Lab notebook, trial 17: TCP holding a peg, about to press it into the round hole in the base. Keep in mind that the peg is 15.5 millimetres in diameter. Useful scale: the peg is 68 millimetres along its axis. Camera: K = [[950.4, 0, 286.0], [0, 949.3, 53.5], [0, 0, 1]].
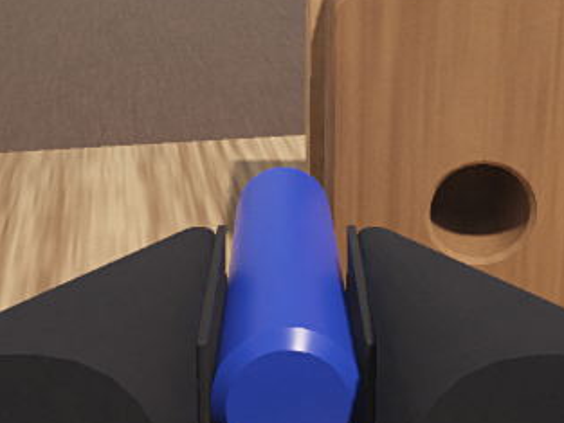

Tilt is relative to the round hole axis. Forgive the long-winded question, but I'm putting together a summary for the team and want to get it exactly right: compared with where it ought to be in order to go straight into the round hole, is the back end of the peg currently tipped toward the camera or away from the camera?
Toward
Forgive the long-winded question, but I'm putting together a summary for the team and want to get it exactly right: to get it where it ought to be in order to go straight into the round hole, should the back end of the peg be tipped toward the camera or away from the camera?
Away
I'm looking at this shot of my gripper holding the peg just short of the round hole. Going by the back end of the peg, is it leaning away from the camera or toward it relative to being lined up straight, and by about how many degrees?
Toward the camera, 6°
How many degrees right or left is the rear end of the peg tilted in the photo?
2° right.
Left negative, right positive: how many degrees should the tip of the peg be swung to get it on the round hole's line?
2°
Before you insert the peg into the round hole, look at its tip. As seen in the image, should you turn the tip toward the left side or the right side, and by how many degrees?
The right side, 2 degrees
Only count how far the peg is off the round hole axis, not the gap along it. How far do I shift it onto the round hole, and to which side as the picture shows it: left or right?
32.6 mm to the right
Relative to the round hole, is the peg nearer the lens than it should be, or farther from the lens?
Nearer
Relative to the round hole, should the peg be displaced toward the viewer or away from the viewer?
Away from the viewer
